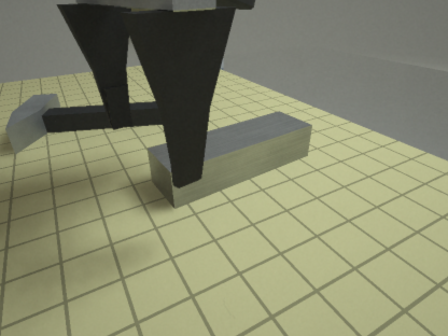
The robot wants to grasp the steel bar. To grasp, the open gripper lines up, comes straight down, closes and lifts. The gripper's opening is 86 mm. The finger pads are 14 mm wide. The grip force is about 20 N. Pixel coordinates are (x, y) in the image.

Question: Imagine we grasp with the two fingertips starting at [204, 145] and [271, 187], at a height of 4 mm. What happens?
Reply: It's held firmly, and lifts cleanly.
